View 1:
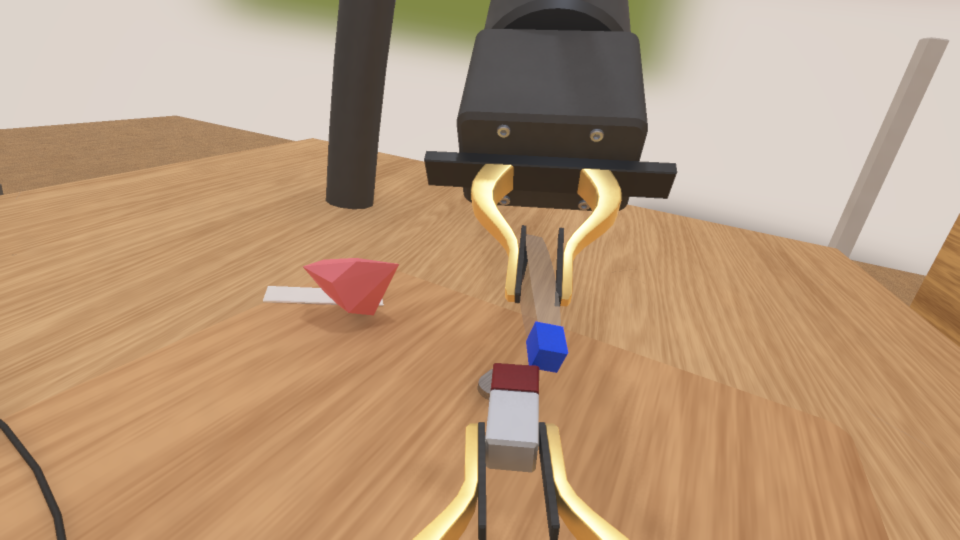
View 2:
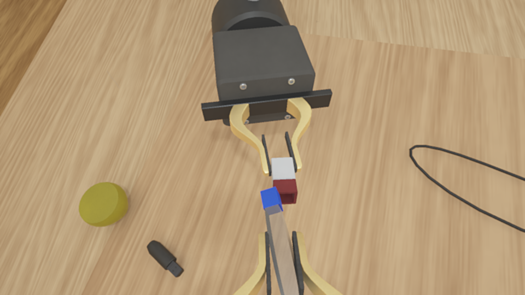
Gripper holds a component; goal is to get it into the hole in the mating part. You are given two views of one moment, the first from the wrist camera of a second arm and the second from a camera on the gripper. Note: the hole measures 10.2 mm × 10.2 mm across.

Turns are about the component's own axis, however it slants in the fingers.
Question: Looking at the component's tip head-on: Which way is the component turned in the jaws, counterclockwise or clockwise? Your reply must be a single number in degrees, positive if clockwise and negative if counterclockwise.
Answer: +16.0
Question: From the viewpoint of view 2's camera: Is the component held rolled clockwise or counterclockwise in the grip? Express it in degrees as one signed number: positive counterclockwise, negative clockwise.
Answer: +16.0
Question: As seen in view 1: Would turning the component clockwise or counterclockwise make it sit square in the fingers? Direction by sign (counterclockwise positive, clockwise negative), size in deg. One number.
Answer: +16.0
